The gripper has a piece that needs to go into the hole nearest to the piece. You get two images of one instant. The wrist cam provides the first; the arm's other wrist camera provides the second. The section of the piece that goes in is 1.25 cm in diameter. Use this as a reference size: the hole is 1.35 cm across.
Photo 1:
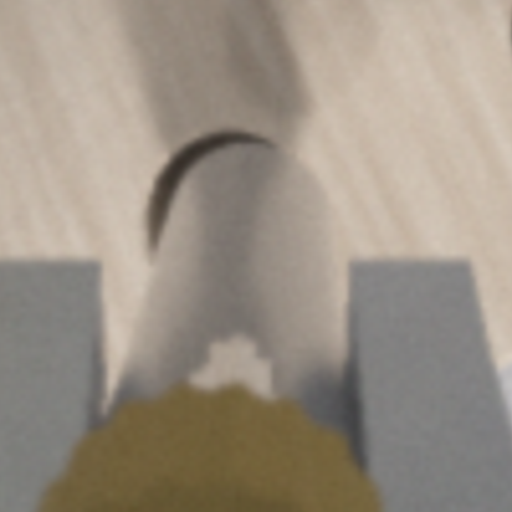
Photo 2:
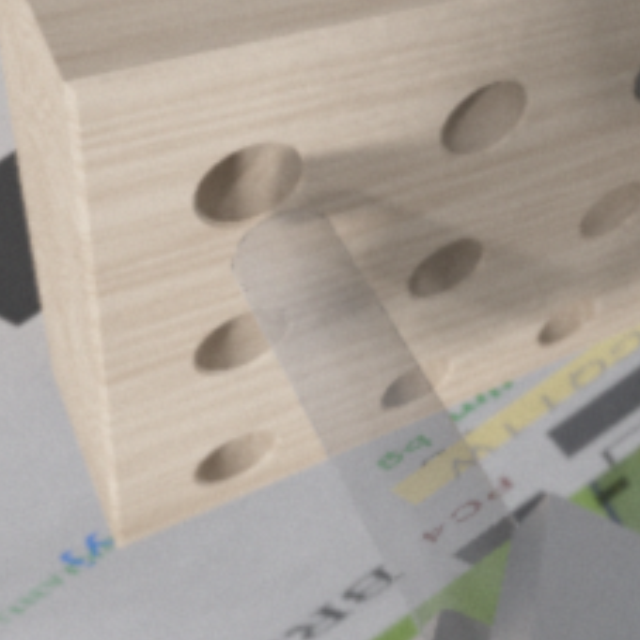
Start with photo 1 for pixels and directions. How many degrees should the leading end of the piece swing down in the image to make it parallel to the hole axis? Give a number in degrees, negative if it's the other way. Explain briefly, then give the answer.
Leading end at (251, 226)
50 mm back along its center line: (228, 438)
If it were straight, that would be at (264, 415)
The difference has a component of 23.5 px down in the image
At about 21.08 px/mm, that's 23.5 / 21.08 = 1.1 mm
Its rear end leans asin(1.1 / 50) = 1° that way, so its leading end points up in the image
So: 1

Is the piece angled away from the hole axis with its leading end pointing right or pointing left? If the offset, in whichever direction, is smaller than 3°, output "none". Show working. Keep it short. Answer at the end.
Leading end at (251, 226)
50 mm back along its center line: (228, 438)
If it were straight, that would be at (264, 415)
The difference has a component of 35.9 px left
At about 19.7 px/mm, that's 35.9 / 19.7 = 1.8 mm
Its rear end leans asin(1.8 / 50) = 2° that way, so its leading end points right
So: none
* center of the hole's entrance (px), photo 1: (230, 219)
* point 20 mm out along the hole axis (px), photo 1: (230, 273)
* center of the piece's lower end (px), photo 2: (280, 244)
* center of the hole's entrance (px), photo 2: (252, 186)
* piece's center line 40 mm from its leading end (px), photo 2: (445, 534)
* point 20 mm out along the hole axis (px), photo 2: (322, 312)
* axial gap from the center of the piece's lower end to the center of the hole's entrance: 8.1 mm
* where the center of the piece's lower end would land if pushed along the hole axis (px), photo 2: (253, 195)
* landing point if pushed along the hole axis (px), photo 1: (249, 206)

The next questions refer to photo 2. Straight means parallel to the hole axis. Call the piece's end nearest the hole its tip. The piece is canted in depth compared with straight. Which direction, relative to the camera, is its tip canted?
Away from the camera

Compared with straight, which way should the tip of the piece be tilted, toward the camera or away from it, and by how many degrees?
Toward the camera, 2°
